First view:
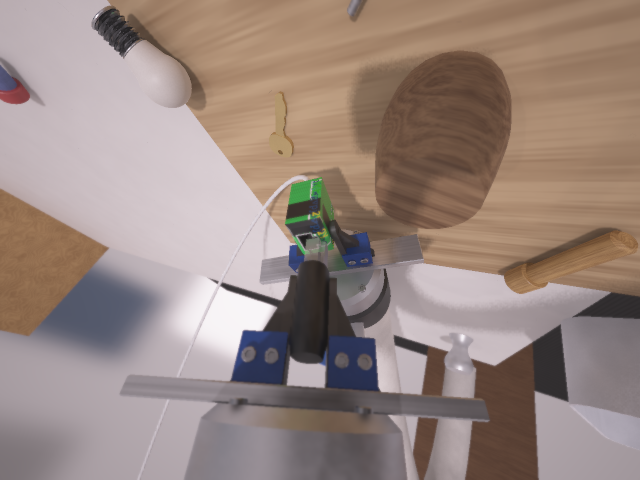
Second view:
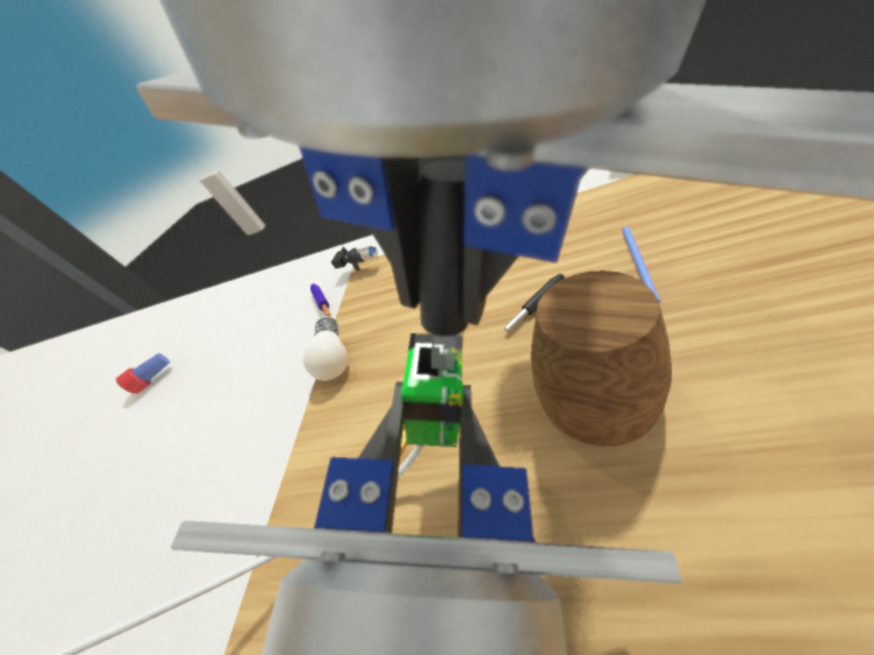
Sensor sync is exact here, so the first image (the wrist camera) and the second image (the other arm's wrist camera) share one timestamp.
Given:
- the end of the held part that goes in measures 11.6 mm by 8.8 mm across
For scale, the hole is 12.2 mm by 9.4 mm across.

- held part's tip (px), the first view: x=316, y=245
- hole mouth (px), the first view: x=307, y=242
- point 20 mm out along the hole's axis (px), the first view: x=305, y=275
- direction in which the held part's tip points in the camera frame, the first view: [0.05, -0.74, 0.67]
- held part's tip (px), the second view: x=443, y=354
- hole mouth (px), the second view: x=428, y=360
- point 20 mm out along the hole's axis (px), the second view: x=427, y=313
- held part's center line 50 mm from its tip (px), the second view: x=448, y=187
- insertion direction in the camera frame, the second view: [-0.01, 0.72, 0.70]
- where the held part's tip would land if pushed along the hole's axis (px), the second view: x=443, y=361
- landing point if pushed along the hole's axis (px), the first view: x=316, y=240
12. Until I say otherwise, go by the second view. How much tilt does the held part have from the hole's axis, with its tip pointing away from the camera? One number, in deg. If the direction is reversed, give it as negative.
-3
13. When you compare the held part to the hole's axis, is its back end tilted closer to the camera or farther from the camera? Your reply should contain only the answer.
farther
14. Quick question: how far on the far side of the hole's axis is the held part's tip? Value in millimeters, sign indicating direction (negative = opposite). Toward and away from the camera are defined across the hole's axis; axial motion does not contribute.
-0.3
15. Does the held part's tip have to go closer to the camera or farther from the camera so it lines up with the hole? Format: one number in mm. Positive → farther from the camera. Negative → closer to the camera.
0.3
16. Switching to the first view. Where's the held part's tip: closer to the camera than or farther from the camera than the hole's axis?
closer
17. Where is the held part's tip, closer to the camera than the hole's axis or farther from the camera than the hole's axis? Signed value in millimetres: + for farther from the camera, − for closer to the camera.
-1.6
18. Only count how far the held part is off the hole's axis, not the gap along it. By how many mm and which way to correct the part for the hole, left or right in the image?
4.5 mm left
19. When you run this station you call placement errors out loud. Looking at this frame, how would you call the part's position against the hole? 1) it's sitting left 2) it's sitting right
2
